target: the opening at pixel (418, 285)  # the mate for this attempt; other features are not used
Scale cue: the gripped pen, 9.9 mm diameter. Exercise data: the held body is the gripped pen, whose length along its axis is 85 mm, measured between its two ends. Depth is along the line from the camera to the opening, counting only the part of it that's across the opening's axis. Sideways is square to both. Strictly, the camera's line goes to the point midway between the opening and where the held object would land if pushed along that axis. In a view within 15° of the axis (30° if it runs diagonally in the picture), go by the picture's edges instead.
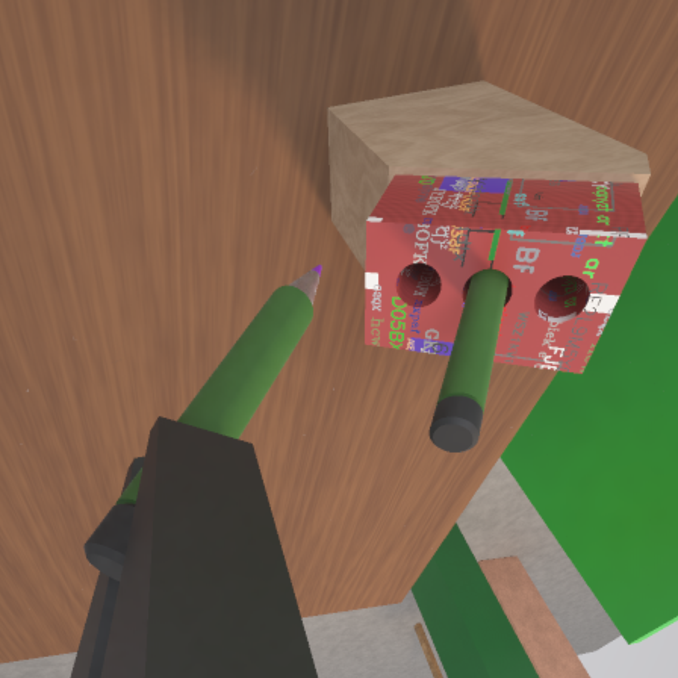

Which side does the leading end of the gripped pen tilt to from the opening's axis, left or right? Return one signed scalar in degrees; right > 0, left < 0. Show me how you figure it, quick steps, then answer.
Leading end at x=319, y=266
50 mm back along its center line: x=227, y=402
If it were straight, that would be at x=229, y=404
The difference has a component of 2.0 px left
At about 5.76 px/mm, that's 2.0 / 5.76 = 0.3 mm
Its rear end leans asin(0.3 / 50) = 0° that way
Final answer: 0
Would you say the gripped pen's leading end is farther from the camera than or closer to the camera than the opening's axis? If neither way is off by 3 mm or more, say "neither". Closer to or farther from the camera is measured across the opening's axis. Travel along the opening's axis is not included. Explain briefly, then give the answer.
Leading end at x=319, y=266, opening at x=418, y=285
Gap along the axis ≈ 24.4 mm
Pushed straight in, it lands at x=349, y=222
Its miss has a component of 19.4 px closer to the camera
Scale that way ≈ 3.68 px/mm
Offset = 19.4 / 3.68 = 5.3 mm
Final answer: closer
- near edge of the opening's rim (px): x=430, y=266
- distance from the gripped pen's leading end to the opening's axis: 25.3 mm
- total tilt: 0°
